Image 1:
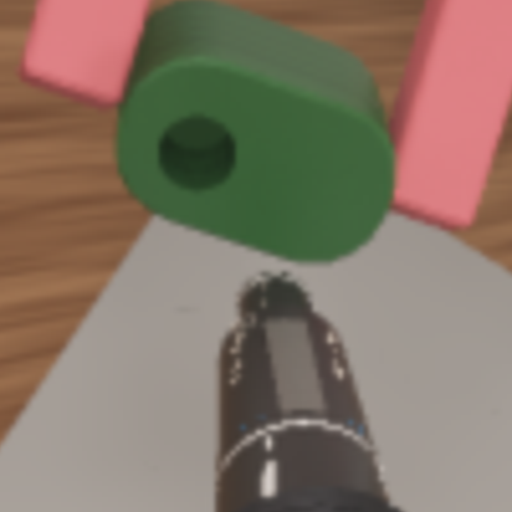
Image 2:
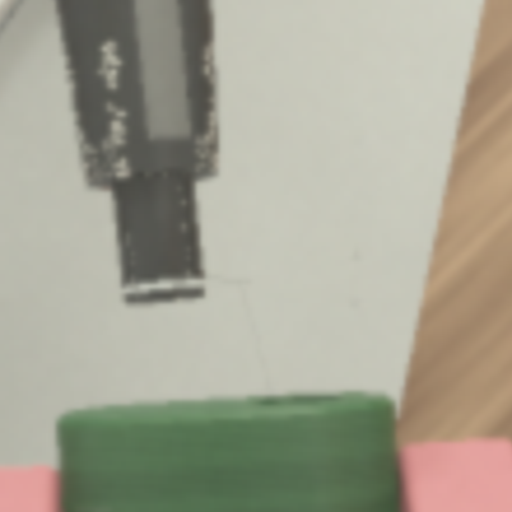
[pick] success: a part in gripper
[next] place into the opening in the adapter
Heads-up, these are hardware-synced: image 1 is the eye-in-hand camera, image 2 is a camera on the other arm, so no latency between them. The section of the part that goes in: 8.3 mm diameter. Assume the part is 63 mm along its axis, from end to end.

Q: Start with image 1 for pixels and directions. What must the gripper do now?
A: Swing the part's tail end 3° closer to the camera, pivoting on its tip. Move the part 7.4 mm left and 13.6 mm closer to the camera. Then push it straight in.
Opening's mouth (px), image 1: (197, 153)
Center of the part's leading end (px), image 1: (273, 302)
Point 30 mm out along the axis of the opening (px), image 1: (200, 277)
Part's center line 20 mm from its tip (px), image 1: (287, 402)
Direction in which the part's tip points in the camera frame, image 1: [-0.09, -0.65, 0.76]
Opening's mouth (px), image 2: (296, 399)
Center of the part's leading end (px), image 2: (165, 301)
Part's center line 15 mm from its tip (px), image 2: (149, 148)
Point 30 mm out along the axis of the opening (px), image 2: (279, 73)
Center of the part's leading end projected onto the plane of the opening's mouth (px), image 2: (171, 400)
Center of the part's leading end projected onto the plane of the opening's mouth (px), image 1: (269, 262)

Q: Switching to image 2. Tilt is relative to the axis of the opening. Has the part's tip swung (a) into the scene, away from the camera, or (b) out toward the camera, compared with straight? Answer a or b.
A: b

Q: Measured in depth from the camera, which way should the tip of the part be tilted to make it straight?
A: Away from the camera
